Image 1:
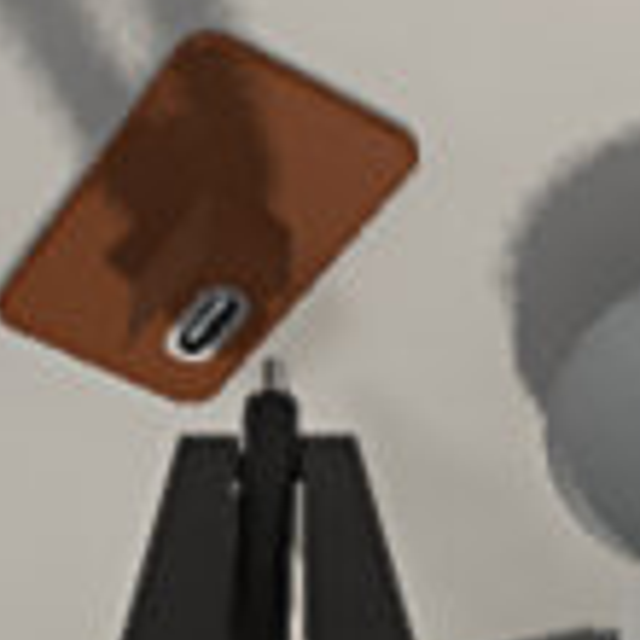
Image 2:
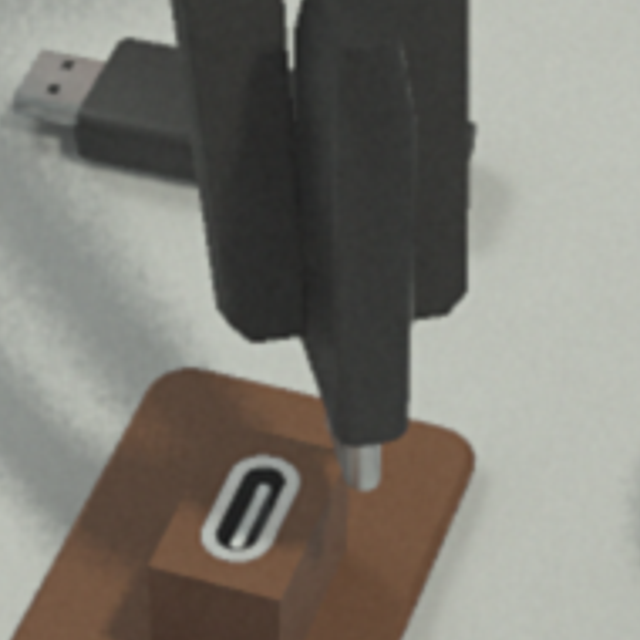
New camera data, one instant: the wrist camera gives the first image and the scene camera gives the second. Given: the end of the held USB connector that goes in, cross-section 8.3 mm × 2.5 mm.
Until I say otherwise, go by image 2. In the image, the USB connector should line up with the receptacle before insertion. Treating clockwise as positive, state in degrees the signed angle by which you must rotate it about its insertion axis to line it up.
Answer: +32.4°
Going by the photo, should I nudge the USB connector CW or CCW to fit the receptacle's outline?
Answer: Nudge it 32.4° CW.
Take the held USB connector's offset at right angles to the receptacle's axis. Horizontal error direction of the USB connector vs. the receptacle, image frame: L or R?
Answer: R
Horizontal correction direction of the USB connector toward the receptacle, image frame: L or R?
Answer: L
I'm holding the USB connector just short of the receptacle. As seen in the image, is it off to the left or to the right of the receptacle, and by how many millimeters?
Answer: To the right, 7 mm
